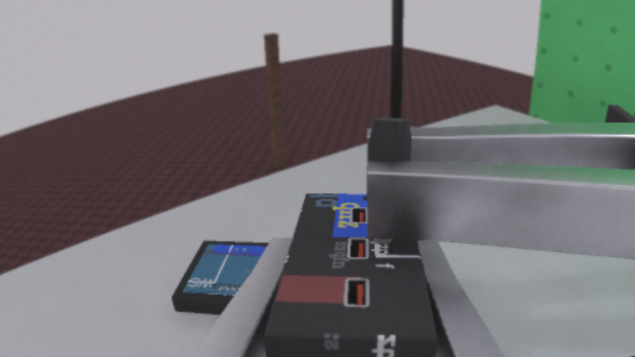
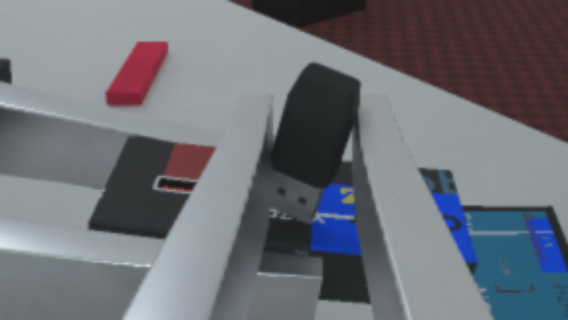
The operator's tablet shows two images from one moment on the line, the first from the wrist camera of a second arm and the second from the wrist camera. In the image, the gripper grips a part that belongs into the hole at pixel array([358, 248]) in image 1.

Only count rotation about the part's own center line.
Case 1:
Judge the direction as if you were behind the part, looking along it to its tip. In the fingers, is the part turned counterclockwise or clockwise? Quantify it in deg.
20° clockwise
